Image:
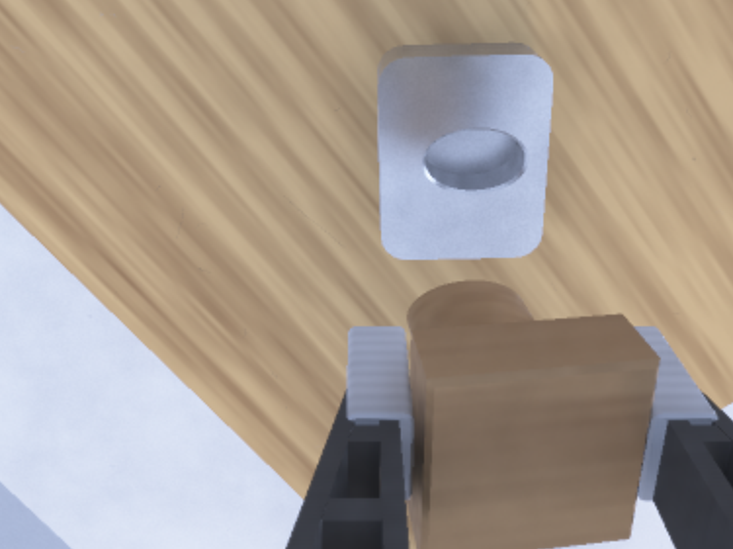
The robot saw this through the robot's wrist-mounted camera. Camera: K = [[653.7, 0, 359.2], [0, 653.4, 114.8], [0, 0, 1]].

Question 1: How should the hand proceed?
Swing the gripped component's rear end 7.1 deg to the left, pivoting on its tip. Shift the gripped component 15 mm to the right and 9 mm toward the viewer. Then slide it straight in.
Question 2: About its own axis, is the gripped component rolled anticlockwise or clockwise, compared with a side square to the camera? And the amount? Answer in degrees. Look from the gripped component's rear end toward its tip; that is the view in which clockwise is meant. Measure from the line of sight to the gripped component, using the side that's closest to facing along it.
Clockwise, 24.1 deg
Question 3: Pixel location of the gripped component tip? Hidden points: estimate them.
[464, 309]
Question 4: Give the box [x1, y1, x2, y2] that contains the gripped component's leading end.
[411, 282, 515, 336]
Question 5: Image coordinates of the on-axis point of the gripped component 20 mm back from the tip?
[492, 369]
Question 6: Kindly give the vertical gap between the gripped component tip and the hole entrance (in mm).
54 mm
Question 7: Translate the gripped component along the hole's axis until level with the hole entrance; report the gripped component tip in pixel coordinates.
[437, 201]
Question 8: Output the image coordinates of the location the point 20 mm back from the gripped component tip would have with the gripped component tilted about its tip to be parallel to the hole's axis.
[479, 371]
